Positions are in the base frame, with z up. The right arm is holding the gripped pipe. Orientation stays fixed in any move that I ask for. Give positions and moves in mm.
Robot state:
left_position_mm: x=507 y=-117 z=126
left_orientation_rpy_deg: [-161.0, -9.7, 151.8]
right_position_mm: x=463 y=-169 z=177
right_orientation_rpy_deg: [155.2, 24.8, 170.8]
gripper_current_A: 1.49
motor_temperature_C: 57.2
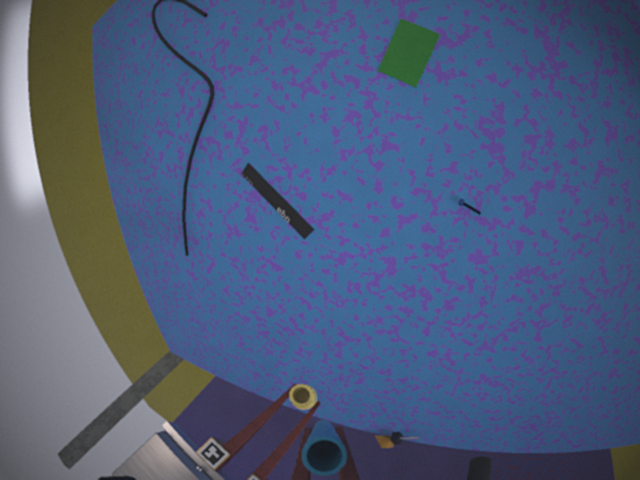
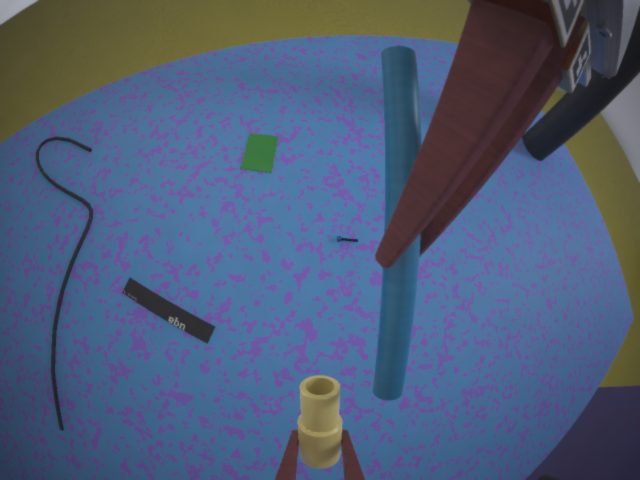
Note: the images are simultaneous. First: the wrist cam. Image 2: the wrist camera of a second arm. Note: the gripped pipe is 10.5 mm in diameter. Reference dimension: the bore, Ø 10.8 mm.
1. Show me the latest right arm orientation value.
[155.2, 24.8, 170.8]
